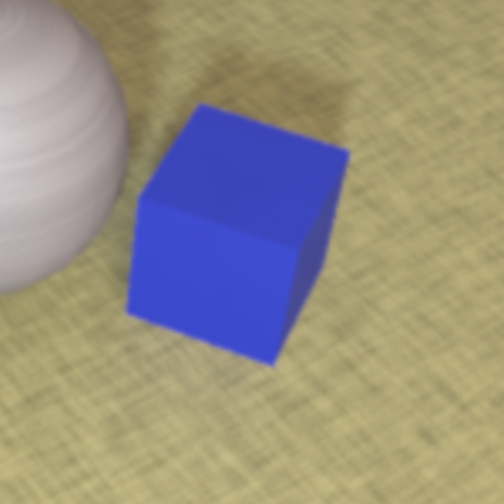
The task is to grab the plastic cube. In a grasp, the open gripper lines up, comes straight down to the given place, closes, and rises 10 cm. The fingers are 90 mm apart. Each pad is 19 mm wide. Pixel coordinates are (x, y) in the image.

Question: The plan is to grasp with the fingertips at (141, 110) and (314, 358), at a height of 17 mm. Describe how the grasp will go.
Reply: It's held firmly, and lifts cleanly.
